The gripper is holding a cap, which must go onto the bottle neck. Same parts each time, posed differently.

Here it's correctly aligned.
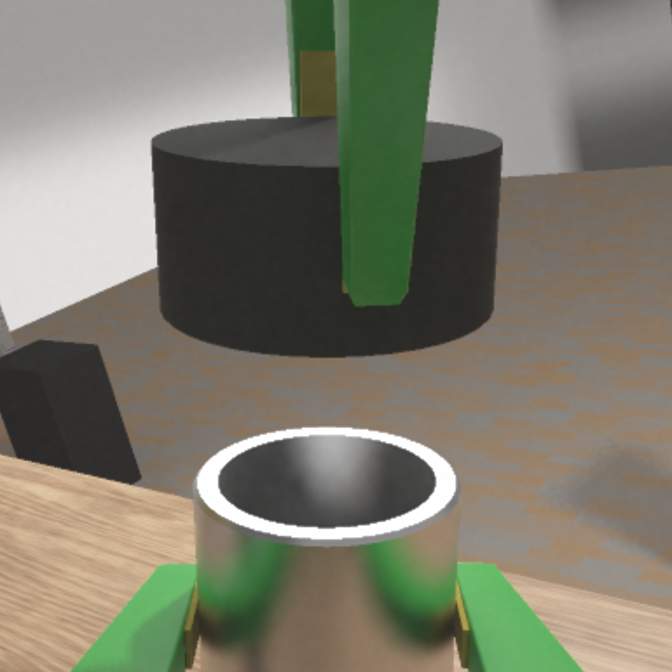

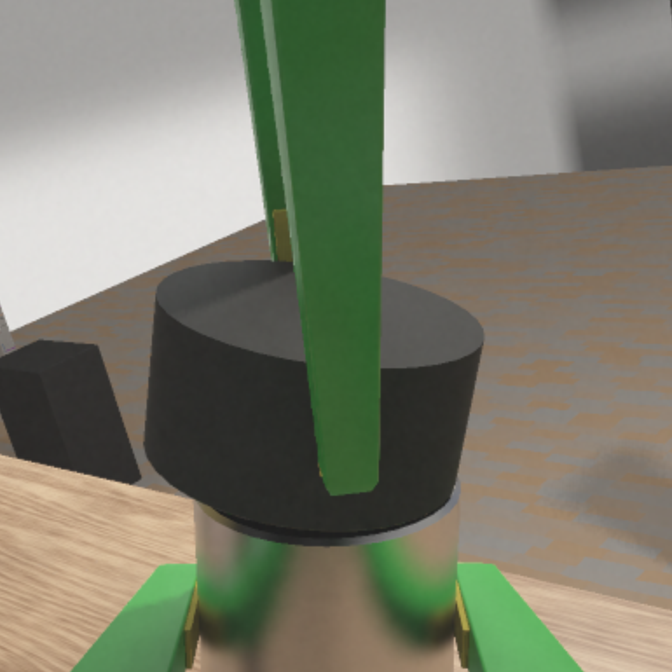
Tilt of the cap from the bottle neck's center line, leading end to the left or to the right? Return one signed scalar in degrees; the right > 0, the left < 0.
-7.7
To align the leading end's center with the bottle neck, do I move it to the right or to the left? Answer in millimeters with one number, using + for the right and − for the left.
+2.8
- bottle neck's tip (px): (326, 477)
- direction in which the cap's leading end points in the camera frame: [-0.14, 0.92, 0.37]

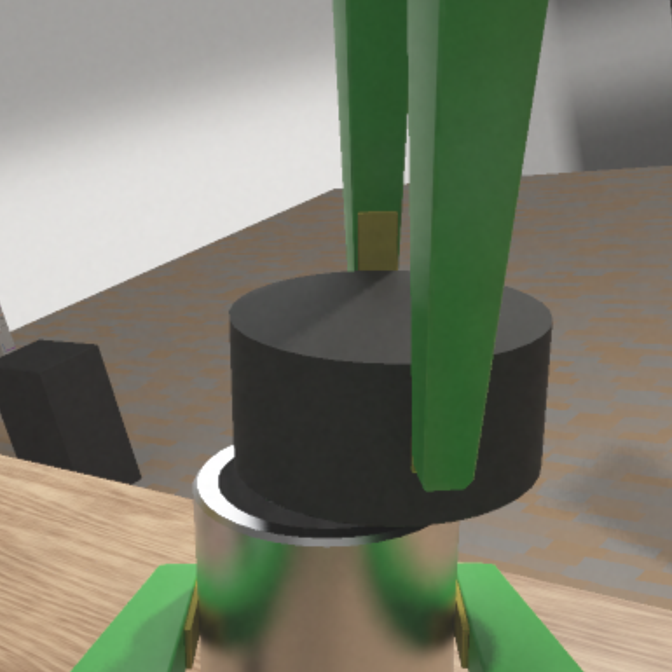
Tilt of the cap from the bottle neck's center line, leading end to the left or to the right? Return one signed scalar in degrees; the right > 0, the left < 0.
0.0
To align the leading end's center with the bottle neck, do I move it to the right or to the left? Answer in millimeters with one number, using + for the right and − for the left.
-6.5
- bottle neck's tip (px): (326, 477)
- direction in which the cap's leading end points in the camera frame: [0.00, 0.93, 0.36]
